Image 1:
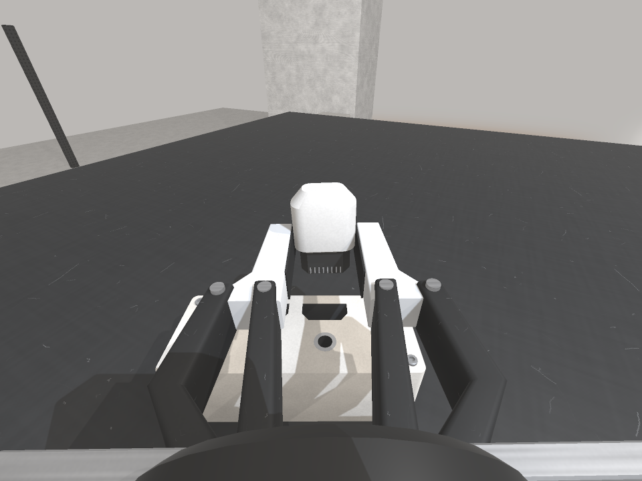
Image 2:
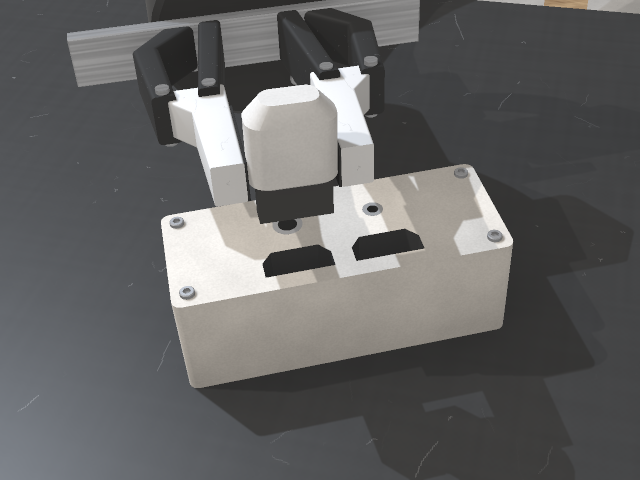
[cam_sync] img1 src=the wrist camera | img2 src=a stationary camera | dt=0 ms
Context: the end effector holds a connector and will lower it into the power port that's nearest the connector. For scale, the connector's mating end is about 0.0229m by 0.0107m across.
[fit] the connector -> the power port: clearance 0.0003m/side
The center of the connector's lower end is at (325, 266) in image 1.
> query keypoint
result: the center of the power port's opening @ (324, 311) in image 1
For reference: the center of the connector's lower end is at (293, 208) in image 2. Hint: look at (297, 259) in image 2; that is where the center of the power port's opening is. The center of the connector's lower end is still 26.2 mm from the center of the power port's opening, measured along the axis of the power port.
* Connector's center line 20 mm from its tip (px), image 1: (324, 231)
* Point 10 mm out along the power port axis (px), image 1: (324, 297)
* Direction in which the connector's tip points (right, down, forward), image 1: [0.03, 0.83, 0.56]
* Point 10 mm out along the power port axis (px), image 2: (295, 237)
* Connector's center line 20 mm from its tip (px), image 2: (291, 155)
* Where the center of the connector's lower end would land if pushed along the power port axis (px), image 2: (299, 268)
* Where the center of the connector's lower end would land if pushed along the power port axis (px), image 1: (325, 305)

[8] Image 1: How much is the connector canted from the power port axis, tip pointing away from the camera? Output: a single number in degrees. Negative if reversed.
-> 1

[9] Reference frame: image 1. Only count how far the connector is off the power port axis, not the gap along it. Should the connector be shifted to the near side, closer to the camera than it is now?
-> Yes

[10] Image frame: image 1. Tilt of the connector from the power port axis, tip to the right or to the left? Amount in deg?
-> 2° right

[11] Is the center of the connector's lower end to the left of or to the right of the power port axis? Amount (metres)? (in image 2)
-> 0.0003 m right
